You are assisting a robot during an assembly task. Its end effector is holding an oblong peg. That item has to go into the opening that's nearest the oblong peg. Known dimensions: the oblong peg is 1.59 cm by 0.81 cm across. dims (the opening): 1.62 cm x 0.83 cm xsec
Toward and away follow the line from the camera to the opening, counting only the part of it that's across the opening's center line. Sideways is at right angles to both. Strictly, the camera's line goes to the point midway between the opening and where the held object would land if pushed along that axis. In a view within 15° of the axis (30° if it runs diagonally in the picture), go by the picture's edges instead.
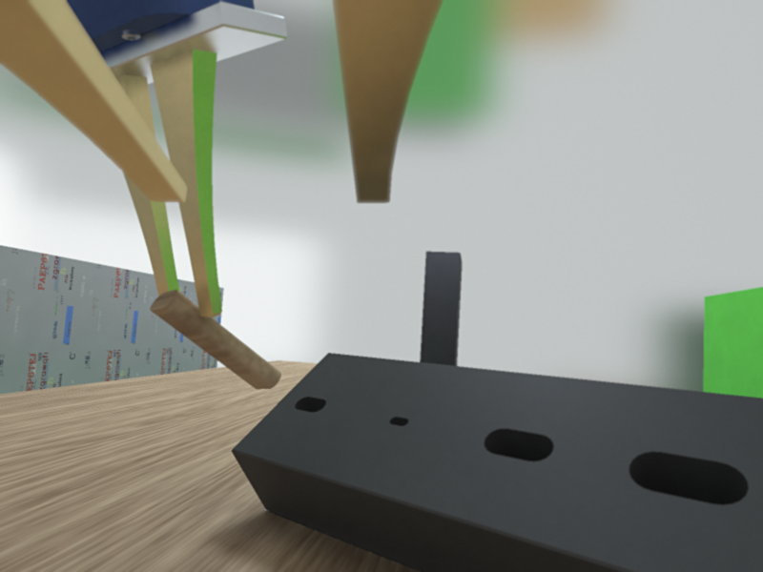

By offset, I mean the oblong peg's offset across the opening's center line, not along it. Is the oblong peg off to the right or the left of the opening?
It's off to the left.
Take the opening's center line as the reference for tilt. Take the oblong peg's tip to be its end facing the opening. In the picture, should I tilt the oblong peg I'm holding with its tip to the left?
Yes
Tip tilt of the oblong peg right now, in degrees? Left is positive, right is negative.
-21°
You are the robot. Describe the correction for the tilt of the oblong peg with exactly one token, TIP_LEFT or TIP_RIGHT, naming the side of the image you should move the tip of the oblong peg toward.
TIP_LEFT
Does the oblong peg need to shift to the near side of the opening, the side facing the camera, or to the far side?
far
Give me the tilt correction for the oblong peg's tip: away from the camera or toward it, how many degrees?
Toward the camera, 4°
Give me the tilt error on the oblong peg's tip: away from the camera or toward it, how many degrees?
Away from the camera, 4°
